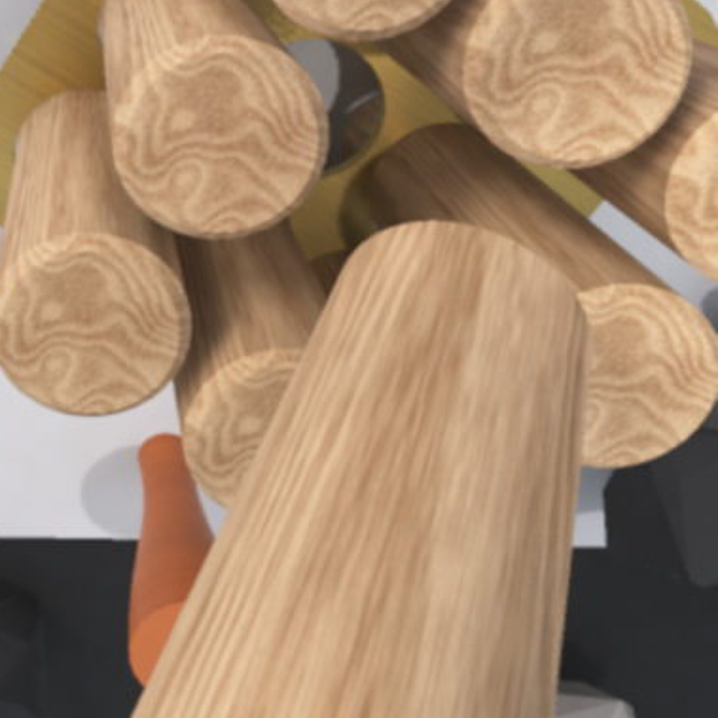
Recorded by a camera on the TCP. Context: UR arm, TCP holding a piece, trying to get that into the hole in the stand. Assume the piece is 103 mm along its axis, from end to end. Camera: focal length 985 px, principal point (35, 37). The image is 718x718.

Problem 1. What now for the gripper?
Tilt the piece's back end 28° right and 11° up in the image, pivoting on its leading end. Then slide it straight in.
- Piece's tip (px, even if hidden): (459, 315)
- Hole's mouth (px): (310, 110)
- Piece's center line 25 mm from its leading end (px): (421, 448)
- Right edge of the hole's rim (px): (385, 111)
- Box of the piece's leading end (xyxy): [355, 226, 575, 400]
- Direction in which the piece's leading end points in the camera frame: [0.51, -0.38, 0.78]
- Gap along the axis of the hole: 88 mm
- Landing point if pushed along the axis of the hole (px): (309, 111)
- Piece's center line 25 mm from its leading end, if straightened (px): (546, 433)
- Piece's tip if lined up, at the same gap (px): (460, 314)
